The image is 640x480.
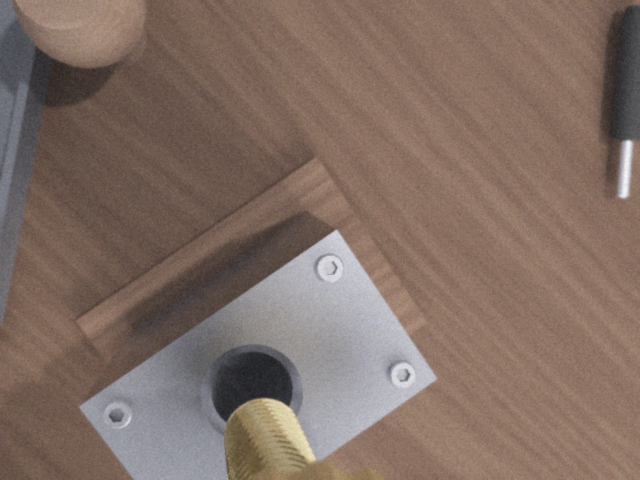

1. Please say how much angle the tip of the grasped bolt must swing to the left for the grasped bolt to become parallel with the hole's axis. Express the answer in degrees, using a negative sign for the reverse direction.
-4
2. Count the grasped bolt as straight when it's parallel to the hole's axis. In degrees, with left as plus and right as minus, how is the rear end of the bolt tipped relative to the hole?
-4°
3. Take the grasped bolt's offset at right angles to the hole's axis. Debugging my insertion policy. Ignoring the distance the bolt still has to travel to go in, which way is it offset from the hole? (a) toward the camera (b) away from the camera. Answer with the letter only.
b
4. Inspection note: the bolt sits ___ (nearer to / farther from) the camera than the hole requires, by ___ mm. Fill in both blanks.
Farther from, 8 mm
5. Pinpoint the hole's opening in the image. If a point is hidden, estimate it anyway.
[252, 394]
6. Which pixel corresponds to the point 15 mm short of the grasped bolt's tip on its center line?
[269, 462]
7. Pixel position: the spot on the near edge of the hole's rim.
[249, 354]
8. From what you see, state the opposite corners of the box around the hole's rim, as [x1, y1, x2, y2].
[210, 354, 293, 434]
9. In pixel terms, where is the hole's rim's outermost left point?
[210, 397]
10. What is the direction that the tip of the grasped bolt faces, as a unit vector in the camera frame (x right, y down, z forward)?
[-0.17, -0.08, 0.98]
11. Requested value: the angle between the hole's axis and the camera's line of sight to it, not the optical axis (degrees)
17 degrees
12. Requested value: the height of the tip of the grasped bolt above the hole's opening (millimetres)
3 mm
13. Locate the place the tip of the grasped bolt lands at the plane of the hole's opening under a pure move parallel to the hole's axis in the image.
[261, 429]
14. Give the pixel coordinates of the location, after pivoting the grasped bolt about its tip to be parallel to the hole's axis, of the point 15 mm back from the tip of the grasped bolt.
[264, 463]
